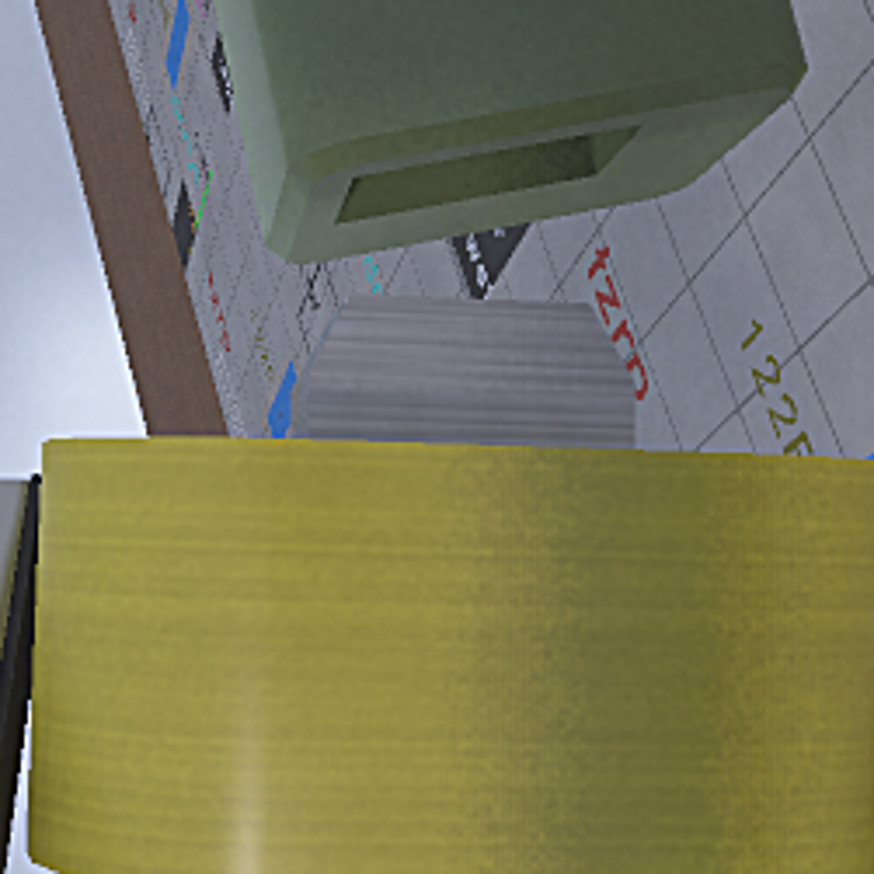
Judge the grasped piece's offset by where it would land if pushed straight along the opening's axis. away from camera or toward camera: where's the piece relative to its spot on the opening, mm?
toward camera, 13.0 mm
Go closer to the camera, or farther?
Farther.
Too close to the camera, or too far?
Too close.
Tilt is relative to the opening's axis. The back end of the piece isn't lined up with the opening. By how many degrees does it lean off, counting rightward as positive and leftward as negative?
-14°
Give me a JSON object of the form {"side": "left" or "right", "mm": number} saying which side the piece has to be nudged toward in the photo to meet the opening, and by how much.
{"side": "right", "mm": 4.2}
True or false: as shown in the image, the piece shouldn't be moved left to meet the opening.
True
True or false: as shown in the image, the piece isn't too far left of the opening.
False
